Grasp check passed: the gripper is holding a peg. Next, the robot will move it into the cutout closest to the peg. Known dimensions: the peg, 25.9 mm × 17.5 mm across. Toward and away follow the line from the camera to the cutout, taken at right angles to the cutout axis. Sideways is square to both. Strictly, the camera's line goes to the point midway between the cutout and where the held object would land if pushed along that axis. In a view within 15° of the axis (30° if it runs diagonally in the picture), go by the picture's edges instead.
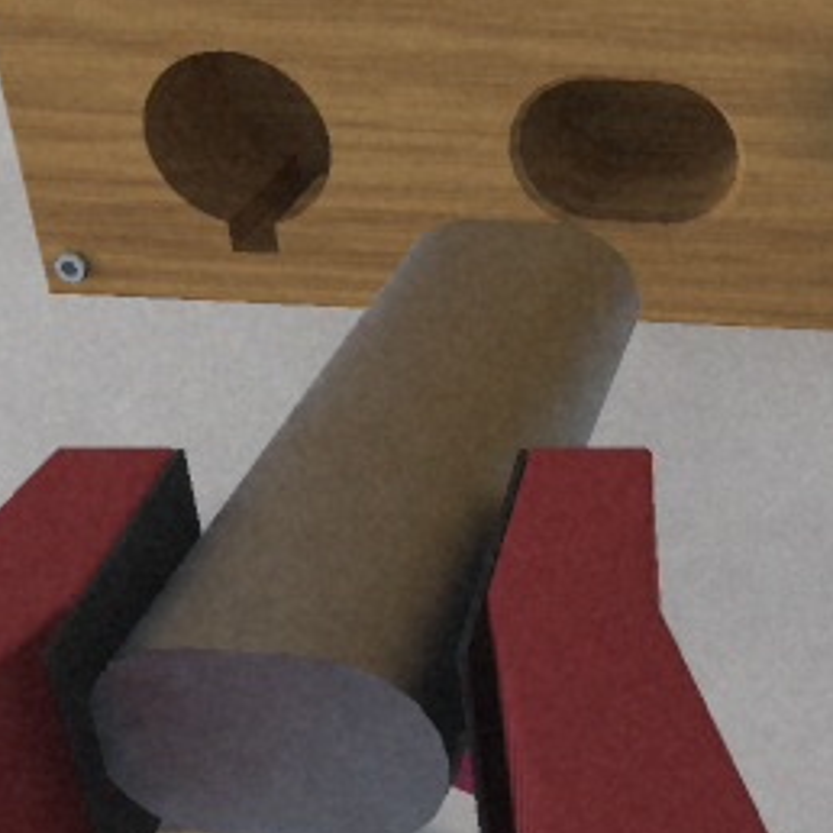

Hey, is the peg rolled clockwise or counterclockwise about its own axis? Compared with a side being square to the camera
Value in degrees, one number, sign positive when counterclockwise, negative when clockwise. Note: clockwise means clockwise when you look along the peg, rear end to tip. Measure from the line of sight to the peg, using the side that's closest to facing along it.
29

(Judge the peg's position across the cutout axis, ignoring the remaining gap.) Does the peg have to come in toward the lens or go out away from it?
in

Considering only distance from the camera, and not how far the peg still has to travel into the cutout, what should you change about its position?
Move it closer to the camera

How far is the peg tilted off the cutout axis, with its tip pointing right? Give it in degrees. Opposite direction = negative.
0

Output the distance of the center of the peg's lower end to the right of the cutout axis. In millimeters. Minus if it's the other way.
-3.5

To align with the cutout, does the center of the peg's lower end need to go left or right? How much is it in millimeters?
Right, 3.5 mm

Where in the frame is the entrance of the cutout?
[626, 155]

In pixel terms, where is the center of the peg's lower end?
[520, 292]

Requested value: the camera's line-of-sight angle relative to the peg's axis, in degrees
35°

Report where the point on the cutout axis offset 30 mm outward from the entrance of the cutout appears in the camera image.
[567, 273]

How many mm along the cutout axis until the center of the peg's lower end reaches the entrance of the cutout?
32.7 mm

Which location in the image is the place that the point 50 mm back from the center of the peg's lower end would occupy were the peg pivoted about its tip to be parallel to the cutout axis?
[339, 624]

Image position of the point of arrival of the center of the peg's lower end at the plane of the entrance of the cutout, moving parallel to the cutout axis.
[591, 162]

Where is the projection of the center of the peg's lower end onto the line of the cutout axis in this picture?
[561, 286]

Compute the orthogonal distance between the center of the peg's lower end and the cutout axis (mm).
4.7 mm
